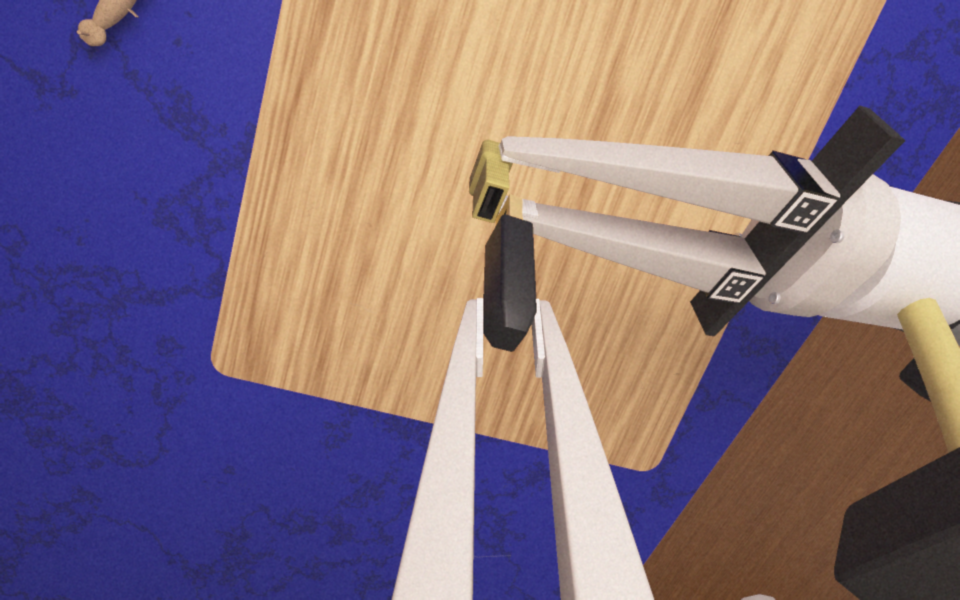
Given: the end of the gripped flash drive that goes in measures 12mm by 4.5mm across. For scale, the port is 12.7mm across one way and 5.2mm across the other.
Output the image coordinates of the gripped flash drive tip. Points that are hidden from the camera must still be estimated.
(508,209)

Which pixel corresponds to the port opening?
(490,203)

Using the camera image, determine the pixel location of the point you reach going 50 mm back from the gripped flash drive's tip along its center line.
(508,332)

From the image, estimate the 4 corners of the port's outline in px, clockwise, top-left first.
(488,185), (504,189), (491,220), (476,216)

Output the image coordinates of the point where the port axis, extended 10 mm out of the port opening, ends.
(490,222)

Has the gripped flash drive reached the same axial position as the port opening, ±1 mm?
yes

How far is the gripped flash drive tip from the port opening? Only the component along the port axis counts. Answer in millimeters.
0.5 mm

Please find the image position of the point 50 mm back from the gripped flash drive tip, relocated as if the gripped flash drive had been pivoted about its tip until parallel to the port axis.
(512,325)

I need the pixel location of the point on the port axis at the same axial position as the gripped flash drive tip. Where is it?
(490,204)

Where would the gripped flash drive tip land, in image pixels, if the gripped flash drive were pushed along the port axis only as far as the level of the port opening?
(508,208)

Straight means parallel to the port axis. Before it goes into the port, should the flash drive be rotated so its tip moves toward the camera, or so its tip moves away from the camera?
It should be rotated so its tip moves away from the camera.

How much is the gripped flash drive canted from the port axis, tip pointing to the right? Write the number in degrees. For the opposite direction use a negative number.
1

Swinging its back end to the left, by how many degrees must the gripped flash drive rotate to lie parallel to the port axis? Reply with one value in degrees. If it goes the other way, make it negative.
-1

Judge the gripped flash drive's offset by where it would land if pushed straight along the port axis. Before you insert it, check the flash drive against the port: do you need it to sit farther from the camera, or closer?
Closer

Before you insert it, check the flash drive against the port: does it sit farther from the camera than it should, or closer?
Farther

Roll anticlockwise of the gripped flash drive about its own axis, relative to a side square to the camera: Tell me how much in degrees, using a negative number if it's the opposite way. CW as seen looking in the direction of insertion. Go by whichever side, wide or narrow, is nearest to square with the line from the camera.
-23

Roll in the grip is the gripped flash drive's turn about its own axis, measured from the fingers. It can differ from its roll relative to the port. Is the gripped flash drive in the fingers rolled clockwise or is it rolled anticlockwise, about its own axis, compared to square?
clockwise

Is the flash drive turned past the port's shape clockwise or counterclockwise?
clockwise
